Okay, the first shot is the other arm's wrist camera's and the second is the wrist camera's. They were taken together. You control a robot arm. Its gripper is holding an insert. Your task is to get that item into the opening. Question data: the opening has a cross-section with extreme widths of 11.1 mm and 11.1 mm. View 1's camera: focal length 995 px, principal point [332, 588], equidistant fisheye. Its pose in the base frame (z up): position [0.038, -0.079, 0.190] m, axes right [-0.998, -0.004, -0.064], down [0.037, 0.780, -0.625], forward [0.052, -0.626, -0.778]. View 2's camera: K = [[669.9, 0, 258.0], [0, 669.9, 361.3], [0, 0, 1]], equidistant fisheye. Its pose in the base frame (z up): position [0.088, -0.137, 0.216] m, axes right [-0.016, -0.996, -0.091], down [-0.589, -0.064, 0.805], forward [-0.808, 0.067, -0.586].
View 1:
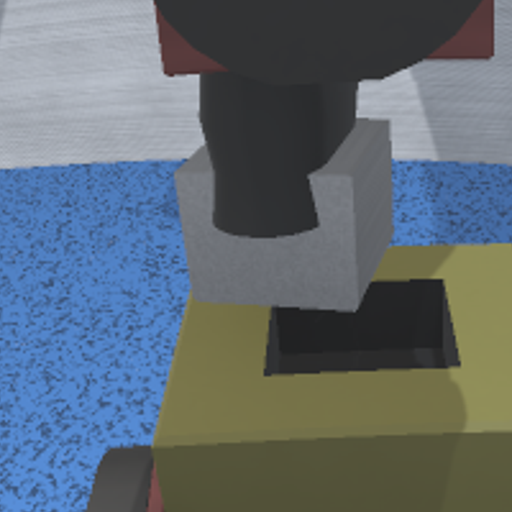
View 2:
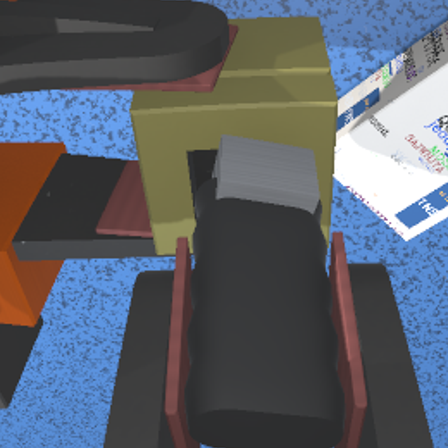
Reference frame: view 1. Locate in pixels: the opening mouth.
[360, 322]

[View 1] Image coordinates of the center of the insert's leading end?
[297, 270]

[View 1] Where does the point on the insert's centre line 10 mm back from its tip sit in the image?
[284, 115]

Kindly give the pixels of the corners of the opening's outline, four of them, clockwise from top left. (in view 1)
[273, 286], [443, 278], [461, 367], [263, 376]

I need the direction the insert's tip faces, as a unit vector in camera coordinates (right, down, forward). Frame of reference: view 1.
[0.06, 0.71, 0.70]

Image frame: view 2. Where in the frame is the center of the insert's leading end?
[257, 175]

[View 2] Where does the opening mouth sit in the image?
[238, 186]

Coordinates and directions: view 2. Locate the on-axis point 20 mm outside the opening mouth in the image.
[238, 317]

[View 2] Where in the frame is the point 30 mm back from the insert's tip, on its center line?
[265, 408]

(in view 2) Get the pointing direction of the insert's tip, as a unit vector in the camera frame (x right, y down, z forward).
[-0.02, -0.81, 0.58]

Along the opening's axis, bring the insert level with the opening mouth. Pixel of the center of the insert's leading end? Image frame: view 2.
[257, 160]

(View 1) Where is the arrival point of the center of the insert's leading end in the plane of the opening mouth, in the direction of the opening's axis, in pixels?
[301, 307]

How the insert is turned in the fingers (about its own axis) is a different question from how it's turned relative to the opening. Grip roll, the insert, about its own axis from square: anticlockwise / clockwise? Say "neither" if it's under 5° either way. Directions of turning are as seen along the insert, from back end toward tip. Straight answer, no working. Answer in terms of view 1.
Clockwise

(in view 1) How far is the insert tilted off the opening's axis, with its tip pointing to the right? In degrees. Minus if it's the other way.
0

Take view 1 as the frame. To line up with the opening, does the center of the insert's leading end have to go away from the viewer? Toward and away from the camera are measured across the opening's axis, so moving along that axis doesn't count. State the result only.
No

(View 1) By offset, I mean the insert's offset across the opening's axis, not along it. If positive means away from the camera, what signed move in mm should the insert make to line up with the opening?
-2 mm

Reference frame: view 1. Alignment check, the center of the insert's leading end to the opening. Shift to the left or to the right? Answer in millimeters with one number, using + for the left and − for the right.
-4

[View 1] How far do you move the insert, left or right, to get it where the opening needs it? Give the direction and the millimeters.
4 mm right

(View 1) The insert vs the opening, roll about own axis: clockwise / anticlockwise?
Clockwise

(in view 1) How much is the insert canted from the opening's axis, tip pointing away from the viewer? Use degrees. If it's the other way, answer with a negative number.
0

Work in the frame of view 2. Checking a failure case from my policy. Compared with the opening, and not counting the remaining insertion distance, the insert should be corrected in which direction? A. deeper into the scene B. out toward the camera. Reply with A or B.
A

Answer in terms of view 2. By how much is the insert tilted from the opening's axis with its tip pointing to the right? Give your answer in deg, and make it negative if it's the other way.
0
